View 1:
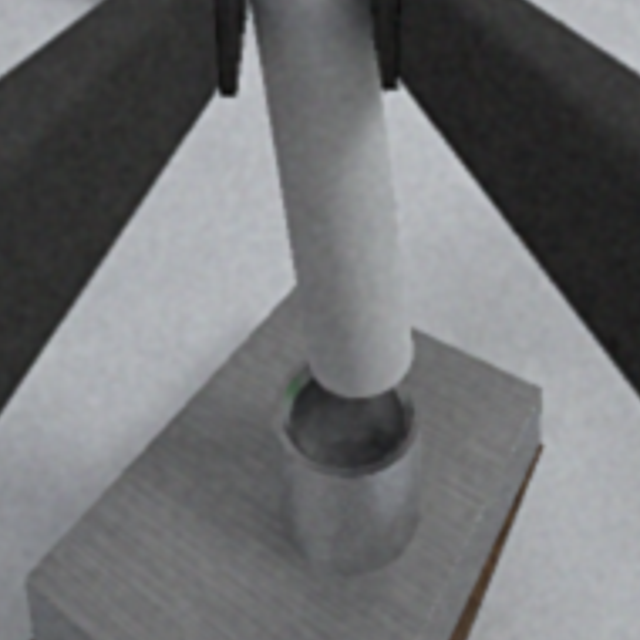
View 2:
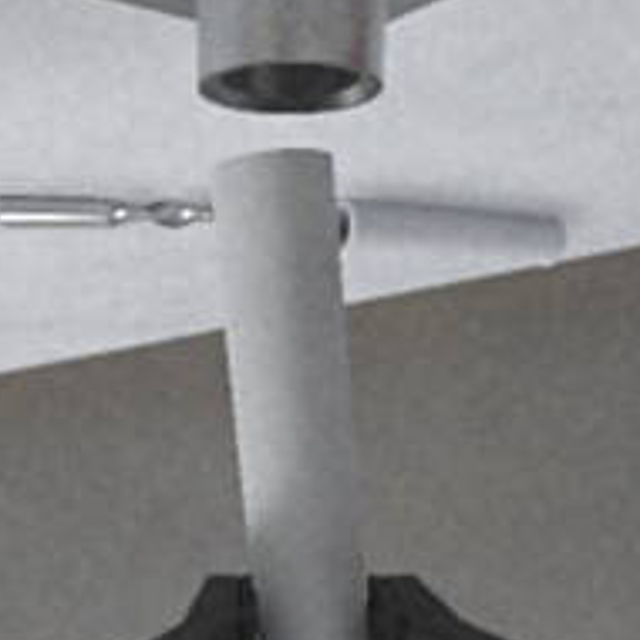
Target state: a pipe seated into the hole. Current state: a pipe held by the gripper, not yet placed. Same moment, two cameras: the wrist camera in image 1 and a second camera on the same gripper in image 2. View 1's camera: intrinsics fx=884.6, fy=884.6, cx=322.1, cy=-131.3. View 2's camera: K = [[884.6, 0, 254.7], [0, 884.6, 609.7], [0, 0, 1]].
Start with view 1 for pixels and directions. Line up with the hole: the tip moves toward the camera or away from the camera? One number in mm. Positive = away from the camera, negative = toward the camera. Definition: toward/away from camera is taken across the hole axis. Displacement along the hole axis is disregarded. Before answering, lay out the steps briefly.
View 1: tip at (360,352), hole at (347,407)
View 2: tip at (270,165), hole at (290,90)
Let g be the gap along the axis, d the offset away from view 1's camera, and s the offset to the right in view 1
s ≈ 2.6 mm
In view 1 it looks 8.5 mm out along the axis: 0.67 g + 0.74 d - 0.01 s = 8.5
In view 2 it looks 9.6 mm out along the axis: 0.97 g + 0.25 d - 0.02 s = 9.6
Solving: g = 9.1 mm, d = 3.3 mm
Answer: -3.3
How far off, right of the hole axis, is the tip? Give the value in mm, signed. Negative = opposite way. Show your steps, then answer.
Tip at (360,352), hole at (347,407)
Gap along the axis ≈ 9.1 mm
Pushed straight in, it lands at (361,392)
Its miss has a component of 14.3 px right
Scale that way ≈ 5.57 px/mm
Offset = 14.3 / 5.57 = 2.6 mm
Answer: 2.6
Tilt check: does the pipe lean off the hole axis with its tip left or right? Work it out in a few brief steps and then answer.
Tip at (360,352)
50 mm back along its center line: (326,109)
If it were straight, that would be at (357,104)
The difference has a component of 31.8 px left
At about 6.17 px/mm, that's 31.8 / 6.17 = 5.2 mm
Its rear end leans asin(5.2 / 50) = 6° that way, so its tip points right
Answer: Right
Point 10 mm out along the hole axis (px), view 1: (346,362)
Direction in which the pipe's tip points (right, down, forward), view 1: [0.12, 0.95, 0.30]
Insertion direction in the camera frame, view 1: [0.02, 0.96, 0.28]
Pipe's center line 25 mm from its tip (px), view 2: (286,339)
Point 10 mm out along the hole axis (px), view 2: (289,167)
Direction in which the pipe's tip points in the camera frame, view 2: [-0.10, -0.96, -0.25]
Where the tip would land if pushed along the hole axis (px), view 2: (270,96)
